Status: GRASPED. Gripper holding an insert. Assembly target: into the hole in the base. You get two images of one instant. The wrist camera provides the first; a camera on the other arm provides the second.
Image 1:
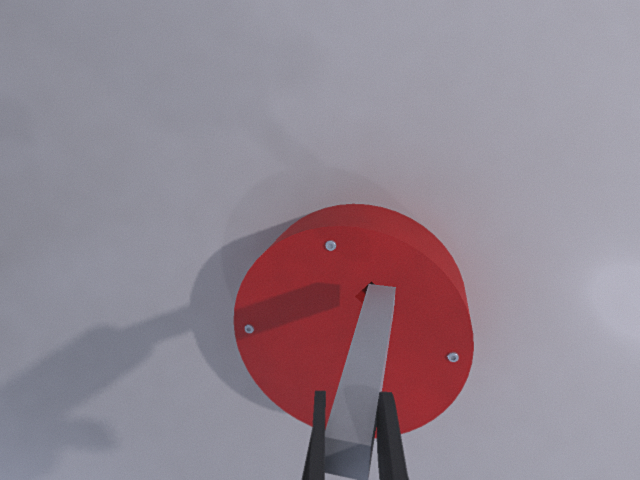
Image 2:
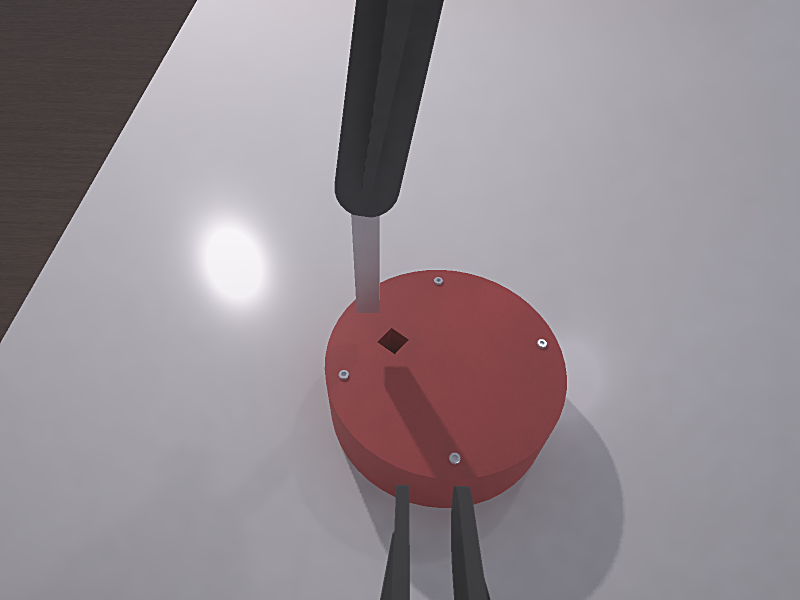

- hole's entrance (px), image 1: (372, 297)
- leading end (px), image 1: (381, 297)
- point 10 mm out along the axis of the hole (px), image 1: (368, 309)
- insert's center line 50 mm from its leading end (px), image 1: (360, 391)
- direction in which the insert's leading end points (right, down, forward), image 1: [0.22, -0.33, 0.92]
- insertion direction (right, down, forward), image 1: [0.22, -0.33, 0.92]
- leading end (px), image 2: (368, 304)
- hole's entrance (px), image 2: (393, 340)
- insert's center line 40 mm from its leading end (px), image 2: (366, 235)
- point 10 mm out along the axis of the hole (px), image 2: (393, 327)
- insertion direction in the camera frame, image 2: [-0.03, 0.63, 0.78]
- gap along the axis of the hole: 1.98 cm
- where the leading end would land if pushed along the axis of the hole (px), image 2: (369, 331)
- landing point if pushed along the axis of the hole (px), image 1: (386, 274)
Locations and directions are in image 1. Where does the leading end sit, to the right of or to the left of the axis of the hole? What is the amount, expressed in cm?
right, 0.34 cm
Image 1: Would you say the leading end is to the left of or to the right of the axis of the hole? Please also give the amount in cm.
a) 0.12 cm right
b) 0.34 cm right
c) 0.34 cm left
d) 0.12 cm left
b
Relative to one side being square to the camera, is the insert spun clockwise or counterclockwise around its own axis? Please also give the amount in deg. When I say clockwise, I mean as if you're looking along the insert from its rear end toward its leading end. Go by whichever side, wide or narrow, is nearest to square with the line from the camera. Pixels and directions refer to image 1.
counterclockwise, 7.1°
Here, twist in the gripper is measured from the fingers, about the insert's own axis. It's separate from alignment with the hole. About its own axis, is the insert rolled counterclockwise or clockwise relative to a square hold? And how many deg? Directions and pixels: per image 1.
clockwise, 1.0°
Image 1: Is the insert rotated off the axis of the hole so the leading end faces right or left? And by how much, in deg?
0.0°
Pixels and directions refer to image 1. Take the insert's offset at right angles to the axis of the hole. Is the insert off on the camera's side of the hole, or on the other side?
the camera's side
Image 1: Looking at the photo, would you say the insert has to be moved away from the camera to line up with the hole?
Yes
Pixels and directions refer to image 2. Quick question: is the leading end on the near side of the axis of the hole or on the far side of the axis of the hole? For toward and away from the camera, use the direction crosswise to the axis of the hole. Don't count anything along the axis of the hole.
far side
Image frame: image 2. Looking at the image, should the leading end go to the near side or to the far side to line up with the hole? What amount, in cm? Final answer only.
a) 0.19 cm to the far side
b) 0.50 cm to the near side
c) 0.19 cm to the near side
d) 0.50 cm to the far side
b
